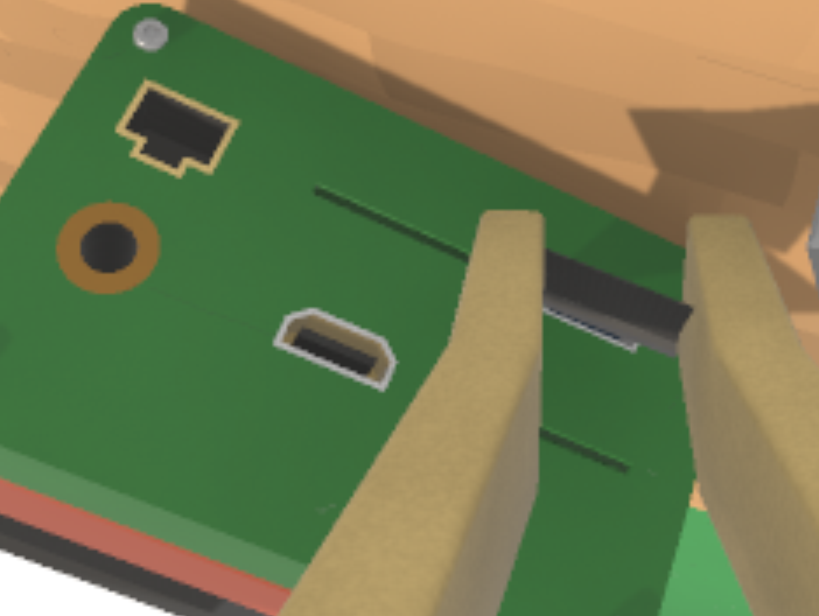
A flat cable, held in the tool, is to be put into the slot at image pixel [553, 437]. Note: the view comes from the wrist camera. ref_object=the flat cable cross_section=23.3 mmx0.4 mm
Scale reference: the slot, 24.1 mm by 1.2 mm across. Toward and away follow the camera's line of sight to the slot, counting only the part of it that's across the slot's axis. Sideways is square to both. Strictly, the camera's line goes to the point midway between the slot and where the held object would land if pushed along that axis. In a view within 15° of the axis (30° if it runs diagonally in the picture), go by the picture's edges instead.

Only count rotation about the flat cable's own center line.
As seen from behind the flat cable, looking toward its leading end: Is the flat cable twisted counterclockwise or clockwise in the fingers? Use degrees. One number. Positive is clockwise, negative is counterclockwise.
21.0
